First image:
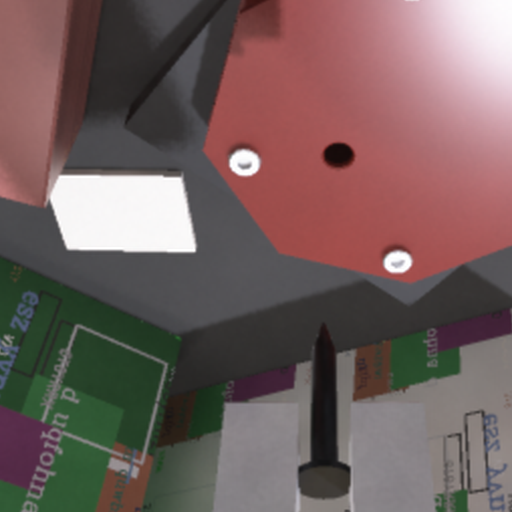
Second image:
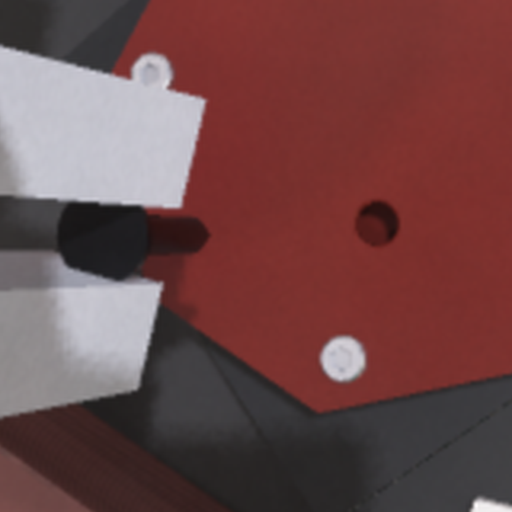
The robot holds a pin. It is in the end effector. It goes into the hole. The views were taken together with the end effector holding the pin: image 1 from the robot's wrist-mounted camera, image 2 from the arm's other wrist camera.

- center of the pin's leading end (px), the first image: [323, 323]
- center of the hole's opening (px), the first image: [338, 156]
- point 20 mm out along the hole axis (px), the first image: [339, 220]
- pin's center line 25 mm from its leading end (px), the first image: [324, 473]
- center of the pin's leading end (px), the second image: [208, 235]
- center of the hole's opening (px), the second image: [375, 223]
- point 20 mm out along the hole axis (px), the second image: [326, 220]
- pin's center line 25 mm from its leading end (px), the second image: [108, 235]
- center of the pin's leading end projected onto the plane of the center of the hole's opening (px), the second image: [353, 240]
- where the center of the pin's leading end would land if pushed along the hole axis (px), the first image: [323, 146]
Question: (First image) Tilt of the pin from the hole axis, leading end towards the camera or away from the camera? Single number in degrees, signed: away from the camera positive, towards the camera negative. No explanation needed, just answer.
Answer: -5
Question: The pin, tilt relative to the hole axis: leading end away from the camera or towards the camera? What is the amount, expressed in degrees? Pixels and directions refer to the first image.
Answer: towards, 5 degrees
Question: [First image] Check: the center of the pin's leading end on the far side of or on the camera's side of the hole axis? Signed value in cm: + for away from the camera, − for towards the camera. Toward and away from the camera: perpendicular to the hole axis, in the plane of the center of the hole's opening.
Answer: -0.24
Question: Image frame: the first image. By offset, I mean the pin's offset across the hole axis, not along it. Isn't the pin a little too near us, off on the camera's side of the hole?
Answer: Yes
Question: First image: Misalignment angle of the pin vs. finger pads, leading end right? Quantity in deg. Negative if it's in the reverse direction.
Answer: 0
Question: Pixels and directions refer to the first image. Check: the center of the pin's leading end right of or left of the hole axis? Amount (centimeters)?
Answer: left, 0.28 cm
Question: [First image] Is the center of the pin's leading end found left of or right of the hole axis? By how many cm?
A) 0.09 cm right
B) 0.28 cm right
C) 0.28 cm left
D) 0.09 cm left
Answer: C
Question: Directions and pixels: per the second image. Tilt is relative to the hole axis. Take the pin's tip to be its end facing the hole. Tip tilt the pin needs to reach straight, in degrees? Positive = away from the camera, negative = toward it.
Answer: -5°
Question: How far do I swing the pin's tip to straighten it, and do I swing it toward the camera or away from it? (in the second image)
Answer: 5°, toward the camera
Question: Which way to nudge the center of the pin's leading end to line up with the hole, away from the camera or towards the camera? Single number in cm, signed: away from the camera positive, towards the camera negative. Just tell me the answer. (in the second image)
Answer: -0.29
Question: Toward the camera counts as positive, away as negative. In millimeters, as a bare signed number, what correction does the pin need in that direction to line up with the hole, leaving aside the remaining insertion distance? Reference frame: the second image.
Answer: 2.9
